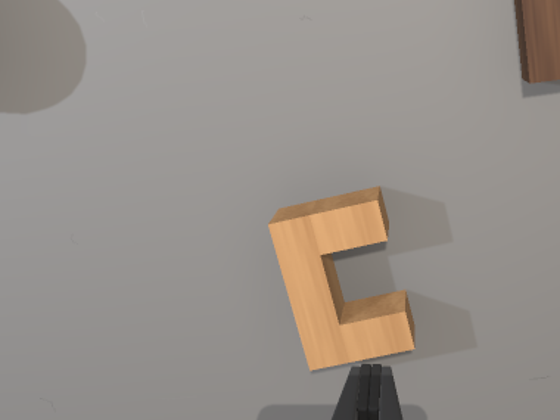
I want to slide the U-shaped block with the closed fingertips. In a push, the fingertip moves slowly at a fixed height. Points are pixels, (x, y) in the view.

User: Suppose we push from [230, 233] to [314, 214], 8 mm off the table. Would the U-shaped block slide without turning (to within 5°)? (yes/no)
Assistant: no
